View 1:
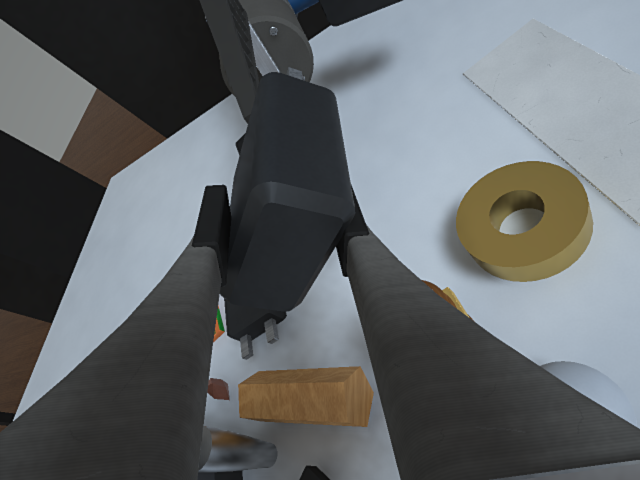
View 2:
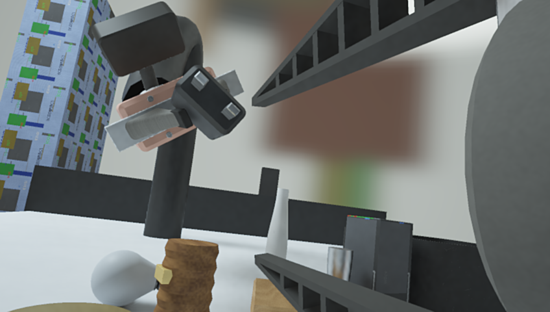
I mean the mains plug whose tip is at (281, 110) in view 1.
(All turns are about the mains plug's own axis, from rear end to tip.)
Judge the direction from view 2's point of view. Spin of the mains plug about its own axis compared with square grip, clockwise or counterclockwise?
counterclockwise

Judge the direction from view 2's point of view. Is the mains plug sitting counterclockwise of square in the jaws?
yes

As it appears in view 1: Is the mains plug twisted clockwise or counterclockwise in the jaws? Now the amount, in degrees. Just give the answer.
19.1° clockwise
